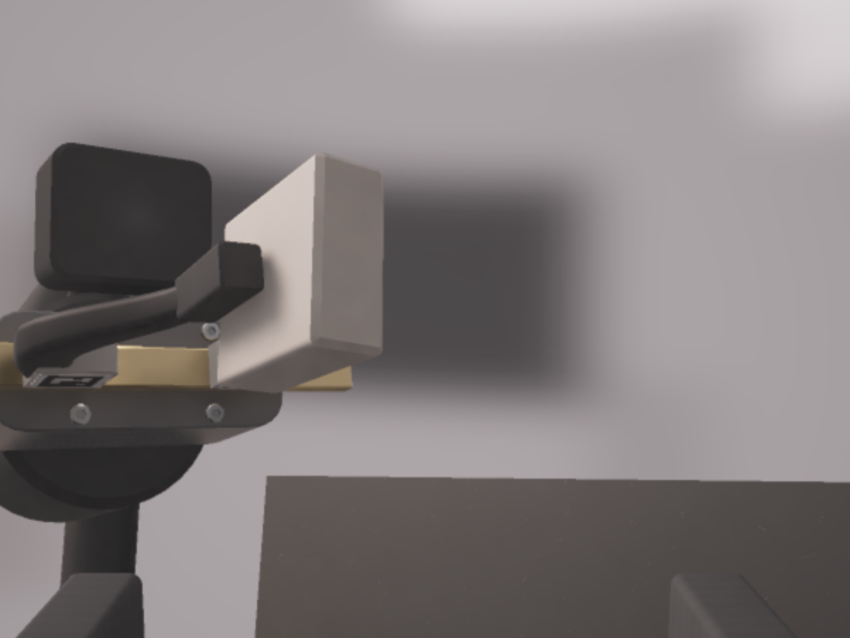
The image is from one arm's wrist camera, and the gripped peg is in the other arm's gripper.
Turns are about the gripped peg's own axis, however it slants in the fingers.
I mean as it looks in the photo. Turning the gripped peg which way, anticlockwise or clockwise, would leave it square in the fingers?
anticlockwise

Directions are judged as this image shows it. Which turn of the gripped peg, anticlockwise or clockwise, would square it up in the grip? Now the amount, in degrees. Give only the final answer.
anticlockwise, 6°
